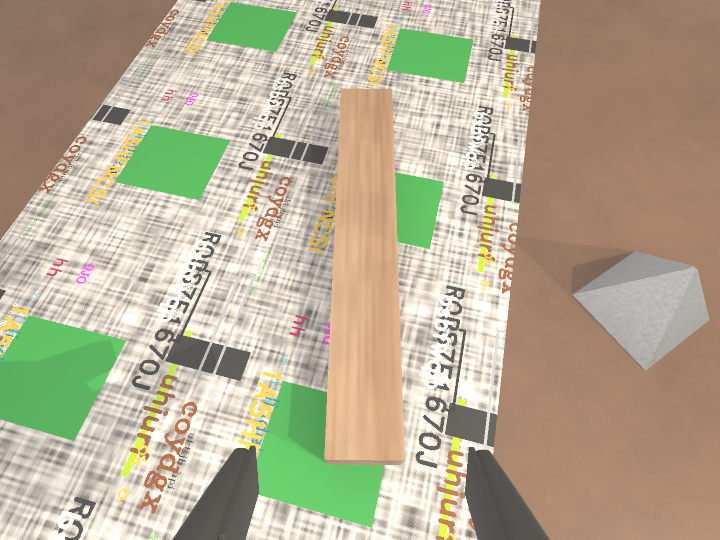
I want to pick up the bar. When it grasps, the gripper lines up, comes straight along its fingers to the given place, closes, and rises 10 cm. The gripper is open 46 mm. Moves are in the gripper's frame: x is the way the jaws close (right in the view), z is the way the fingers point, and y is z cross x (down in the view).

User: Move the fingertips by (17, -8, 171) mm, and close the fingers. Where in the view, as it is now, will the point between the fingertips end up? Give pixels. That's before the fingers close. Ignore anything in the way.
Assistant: (391, 245)

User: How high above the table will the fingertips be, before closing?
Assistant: 18 mm

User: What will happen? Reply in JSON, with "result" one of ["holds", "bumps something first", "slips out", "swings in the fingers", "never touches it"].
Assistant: {"result": "bumps something first"}

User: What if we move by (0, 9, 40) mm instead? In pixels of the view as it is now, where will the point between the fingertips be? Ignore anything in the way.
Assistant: (362, 399)

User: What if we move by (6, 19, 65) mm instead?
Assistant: (377, 383)

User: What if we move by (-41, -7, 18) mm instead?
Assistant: (201, 392)

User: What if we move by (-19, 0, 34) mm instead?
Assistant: (296, 385)

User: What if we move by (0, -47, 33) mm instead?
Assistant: (362, 229)
